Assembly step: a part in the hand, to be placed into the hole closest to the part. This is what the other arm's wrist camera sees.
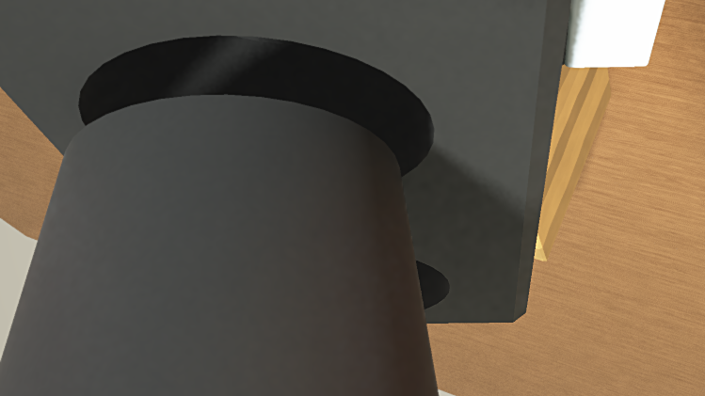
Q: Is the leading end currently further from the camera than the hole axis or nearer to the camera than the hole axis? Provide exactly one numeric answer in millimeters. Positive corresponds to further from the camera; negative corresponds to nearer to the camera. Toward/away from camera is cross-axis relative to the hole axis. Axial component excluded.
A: +2
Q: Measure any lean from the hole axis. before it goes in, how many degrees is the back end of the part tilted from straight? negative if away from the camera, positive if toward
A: +2°
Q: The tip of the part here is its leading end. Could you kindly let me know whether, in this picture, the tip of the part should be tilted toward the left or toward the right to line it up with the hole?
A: The tip should be tilted toward the right.
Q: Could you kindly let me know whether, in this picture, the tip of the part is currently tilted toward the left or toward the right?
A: The tip is tilted toward the left.
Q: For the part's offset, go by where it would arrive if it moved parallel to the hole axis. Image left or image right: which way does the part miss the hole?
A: Image left
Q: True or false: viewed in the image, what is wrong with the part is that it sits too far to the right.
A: False
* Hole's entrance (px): (261, 131)
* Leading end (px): (238, 178)
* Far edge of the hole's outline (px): (253, 199)
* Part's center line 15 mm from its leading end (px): (230, 316)
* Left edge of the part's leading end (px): (65, 169)
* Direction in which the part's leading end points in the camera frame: [-0.06, -0.88, 0.47]
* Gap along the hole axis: 5 mm
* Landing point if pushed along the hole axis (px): (242, 138)
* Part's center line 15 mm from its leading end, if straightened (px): (222, 317)
